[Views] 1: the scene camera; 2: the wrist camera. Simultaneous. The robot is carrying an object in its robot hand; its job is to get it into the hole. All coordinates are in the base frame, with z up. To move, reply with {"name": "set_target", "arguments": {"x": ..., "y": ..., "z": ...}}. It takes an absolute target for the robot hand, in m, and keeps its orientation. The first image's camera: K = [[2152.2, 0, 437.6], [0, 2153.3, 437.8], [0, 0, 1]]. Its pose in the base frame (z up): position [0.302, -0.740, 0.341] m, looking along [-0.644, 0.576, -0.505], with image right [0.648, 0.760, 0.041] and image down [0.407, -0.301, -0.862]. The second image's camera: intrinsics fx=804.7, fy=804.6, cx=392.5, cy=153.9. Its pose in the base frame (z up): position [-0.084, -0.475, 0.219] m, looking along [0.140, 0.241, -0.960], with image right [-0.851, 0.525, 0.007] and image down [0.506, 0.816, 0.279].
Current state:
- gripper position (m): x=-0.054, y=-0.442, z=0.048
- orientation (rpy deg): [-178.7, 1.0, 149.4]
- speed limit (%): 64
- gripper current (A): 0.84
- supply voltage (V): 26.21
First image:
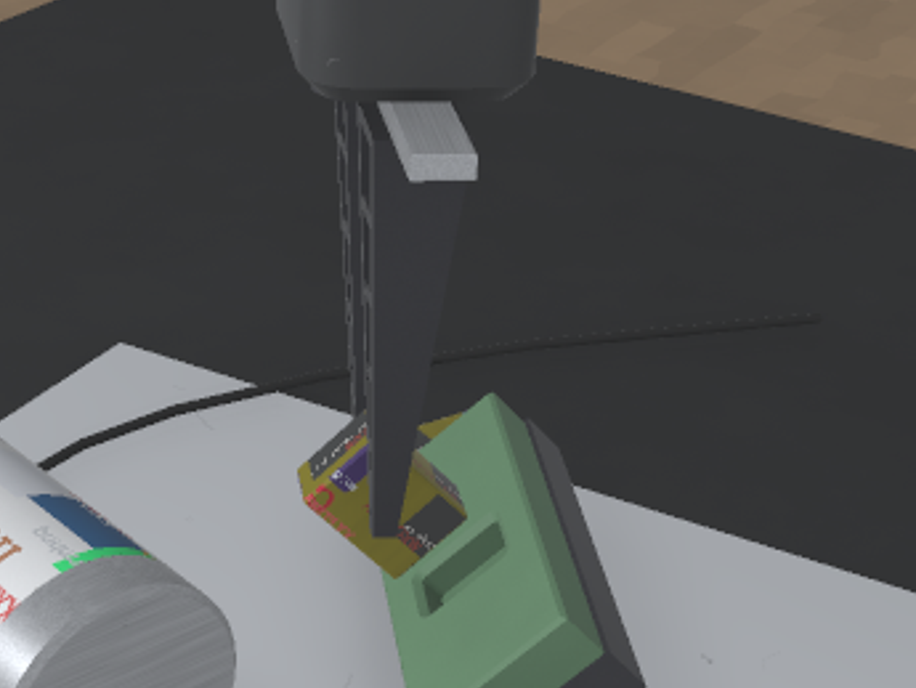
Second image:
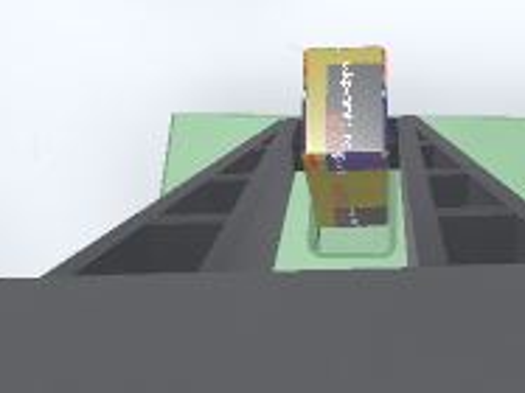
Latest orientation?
[-178.7, 1.0, 149.4]
